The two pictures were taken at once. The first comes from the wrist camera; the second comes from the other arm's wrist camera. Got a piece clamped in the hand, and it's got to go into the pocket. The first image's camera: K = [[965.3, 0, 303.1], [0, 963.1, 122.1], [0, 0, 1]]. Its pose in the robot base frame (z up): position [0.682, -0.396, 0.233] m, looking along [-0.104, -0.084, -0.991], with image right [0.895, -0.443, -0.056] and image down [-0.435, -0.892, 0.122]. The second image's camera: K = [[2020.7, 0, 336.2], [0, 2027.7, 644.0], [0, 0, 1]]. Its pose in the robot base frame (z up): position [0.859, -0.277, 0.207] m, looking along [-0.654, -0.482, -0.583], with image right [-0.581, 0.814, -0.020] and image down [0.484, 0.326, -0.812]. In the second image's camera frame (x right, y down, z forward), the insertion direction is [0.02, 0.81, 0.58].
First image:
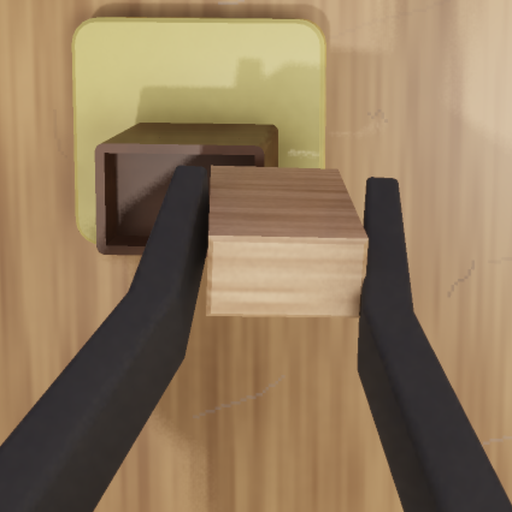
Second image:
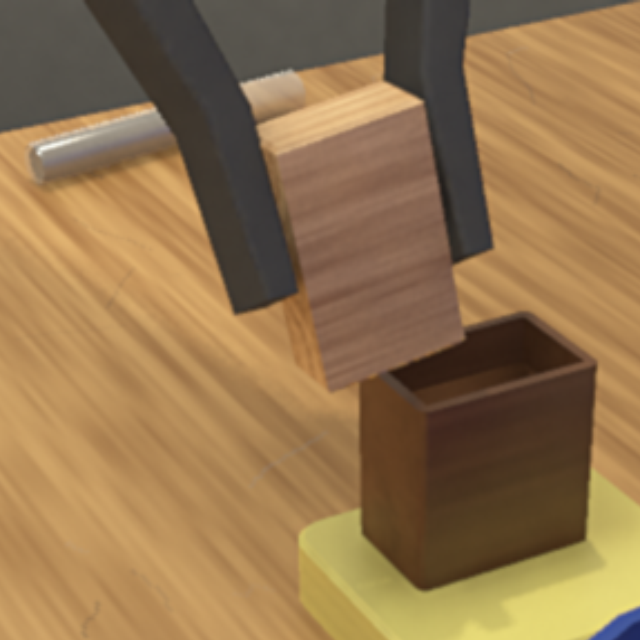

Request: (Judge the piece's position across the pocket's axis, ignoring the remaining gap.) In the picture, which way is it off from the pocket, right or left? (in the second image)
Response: left
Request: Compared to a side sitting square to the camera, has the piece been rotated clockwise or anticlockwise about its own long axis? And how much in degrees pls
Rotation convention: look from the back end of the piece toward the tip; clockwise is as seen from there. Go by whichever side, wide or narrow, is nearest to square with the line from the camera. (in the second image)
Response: 21.0° anticlockwise
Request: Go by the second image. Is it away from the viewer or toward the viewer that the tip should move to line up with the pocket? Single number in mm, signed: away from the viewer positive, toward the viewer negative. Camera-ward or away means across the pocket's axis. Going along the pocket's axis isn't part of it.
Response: 9.9
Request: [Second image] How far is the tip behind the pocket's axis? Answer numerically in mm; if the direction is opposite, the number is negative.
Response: -9.9
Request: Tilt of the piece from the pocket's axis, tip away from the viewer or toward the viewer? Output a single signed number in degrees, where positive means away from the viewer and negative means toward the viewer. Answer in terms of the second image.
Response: -1.2
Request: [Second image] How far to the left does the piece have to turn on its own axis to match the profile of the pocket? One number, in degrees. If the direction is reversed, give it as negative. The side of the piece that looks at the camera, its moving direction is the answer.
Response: -2.5
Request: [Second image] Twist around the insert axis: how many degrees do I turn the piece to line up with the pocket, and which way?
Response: 2.5°, counterclockwise
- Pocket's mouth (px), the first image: (179, 200)
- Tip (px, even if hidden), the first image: (273, 198)
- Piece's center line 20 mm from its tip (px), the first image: (280, 240)
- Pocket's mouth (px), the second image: (477, 359)
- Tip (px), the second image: (380, 355)
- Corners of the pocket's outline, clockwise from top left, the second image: (369, 357), (524, 316), (585, 361), (426, 405)
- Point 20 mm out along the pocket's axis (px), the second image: (480, 227)
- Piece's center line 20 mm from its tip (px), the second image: (353, 219)
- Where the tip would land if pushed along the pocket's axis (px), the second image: (380, 393)
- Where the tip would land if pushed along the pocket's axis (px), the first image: (276, 192)
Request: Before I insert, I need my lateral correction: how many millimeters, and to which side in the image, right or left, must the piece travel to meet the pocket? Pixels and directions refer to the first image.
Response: 16.7 mm, left
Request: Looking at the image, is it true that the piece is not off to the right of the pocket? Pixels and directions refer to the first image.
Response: No
